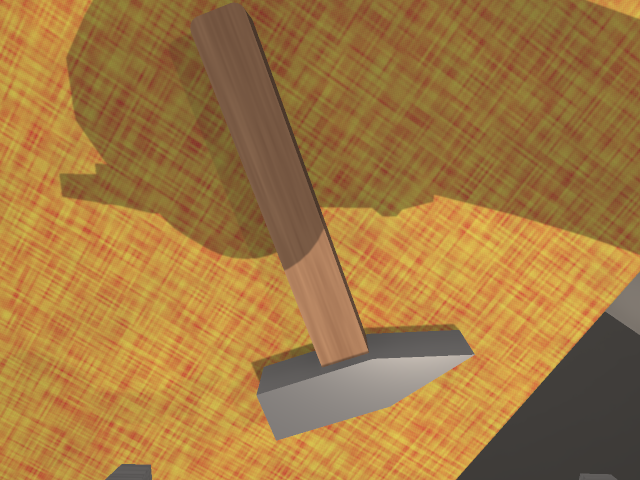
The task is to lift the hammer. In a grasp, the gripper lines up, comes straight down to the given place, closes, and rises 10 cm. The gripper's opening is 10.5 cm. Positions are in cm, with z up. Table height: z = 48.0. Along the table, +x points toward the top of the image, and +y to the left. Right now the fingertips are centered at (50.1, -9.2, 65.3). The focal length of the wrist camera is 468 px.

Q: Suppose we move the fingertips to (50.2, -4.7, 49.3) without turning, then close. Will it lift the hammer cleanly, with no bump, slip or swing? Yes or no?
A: No

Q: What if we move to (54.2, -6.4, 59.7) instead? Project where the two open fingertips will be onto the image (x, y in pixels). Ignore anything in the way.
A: (120, 253) and (427, 257)

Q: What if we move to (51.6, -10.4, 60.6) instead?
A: (233, 334) and (548, 339)
